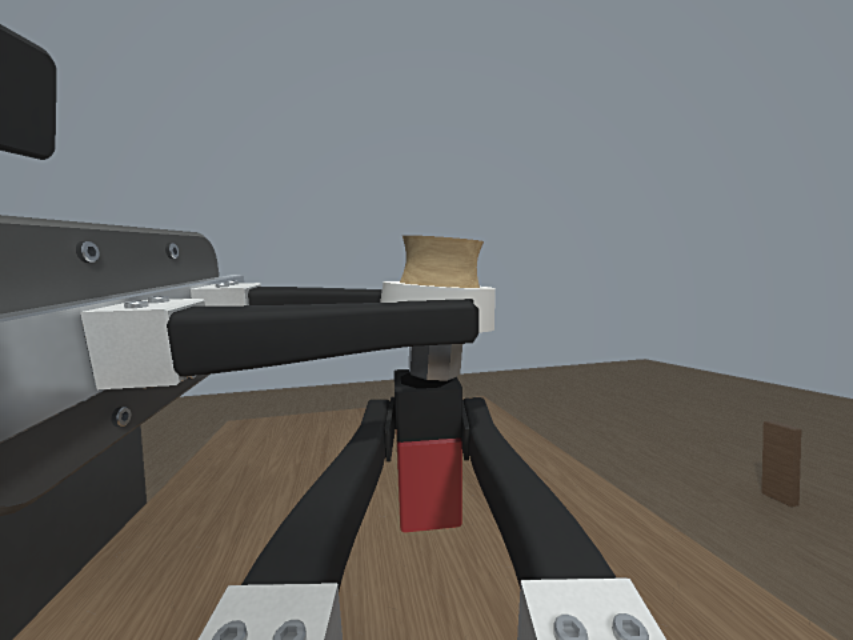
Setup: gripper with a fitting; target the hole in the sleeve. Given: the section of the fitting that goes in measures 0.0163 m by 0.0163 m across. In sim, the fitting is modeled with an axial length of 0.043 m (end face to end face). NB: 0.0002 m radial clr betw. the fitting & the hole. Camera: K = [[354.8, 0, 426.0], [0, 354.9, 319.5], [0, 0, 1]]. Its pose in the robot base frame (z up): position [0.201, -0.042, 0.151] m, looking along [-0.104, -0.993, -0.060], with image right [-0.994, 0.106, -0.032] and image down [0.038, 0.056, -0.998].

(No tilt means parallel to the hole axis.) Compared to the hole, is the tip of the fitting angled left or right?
Left.

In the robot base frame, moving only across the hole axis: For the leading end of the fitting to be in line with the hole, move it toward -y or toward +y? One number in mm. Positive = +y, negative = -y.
-1.3

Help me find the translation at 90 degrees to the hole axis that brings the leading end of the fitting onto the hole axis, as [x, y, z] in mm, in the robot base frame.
[2.5, -1.3, 0.2]

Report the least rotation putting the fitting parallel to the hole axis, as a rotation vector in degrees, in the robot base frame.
[-2, 5, -1]

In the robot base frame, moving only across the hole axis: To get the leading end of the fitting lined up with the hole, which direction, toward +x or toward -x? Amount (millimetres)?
2.5 mm +x
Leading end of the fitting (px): (433, 372)
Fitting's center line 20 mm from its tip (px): (438, 312)
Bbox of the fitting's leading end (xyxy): [409, 365, 458, 380]
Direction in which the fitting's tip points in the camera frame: [-0.07, 0.98, 0.16]
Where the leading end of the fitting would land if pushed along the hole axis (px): (433, 379)
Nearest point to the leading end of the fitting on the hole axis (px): (425, 371)
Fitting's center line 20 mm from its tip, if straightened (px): (432, 312)
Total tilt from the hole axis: 5°
